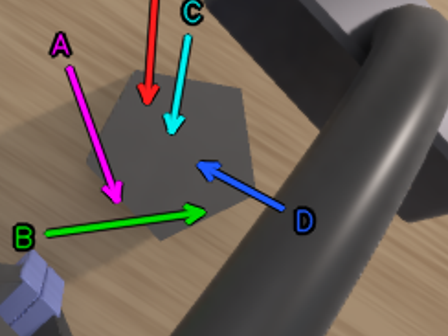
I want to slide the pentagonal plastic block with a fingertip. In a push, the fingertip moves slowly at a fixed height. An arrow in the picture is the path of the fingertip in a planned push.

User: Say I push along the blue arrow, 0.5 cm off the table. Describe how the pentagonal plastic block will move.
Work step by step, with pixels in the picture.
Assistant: The push goes from (281, 208) to (201, 164).
In the picture, it goes mostly left.
The center of mass is at (171, 149).
The push's line passes through the center of mass.
Pushing left, through the center of mass, slides it with almost no turn.
Answer: It slides along with almost no turn.
